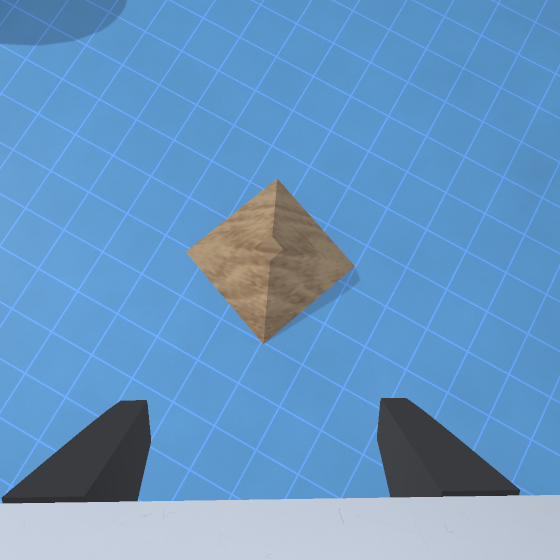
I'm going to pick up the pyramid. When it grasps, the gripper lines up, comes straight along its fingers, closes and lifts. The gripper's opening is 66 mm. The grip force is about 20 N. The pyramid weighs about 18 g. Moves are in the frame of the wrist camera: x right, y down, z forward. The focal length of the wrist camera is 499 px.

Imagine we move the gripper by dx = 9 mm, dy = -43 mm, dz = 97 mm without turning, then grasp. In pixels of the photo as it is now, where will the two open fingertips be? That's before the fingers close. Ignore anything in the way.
(221, 274) and (357, 274)

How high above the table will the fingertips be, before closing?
1 mm

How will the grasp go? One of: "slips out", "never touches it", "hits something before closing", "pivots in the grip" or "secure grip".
hits something before closing

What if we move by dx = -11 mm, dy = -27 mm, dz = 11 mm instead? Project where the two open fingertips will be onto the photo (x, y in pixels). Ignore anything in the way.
(122, 321) and (335, 320)

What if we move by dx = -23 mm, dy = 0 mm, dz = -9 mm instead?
(54, 428) and (299, 426)

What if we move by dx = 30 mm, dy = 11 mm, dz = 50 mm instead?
(260, 412) and (429, 411)
